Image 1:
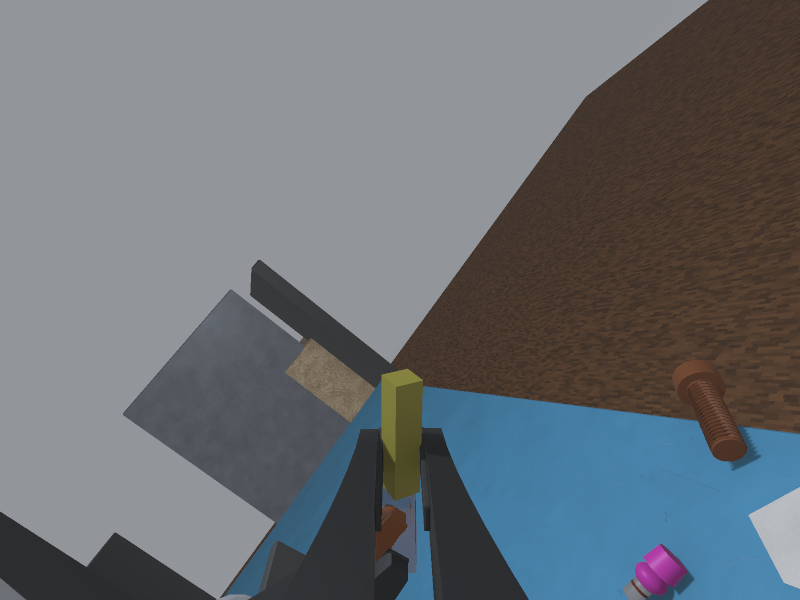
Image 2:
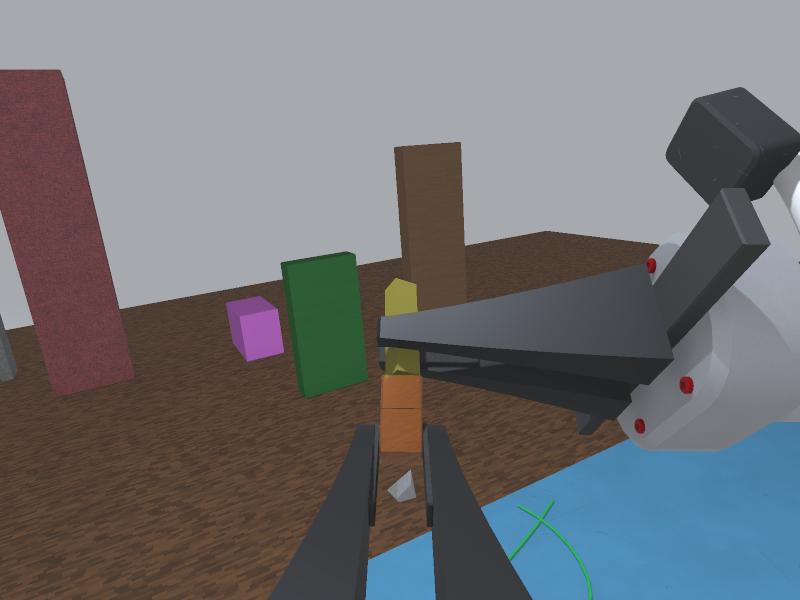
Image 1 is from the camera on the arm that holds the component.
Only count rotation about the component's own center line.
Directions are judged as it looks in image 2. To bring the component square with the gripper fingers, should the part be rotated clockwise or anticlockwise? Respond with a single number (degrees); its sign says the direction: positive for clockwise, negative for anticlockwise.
-29
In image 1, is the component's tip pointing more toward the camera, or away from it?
away
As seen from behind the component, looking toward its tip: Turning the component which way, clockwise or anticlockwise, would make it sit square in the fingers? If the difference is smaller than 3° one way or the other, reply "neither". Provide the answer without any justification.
clockwise
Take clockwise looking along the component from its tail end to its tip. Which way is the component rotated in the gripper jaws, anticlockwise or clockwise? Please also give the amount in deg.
anticlockwise, 29°
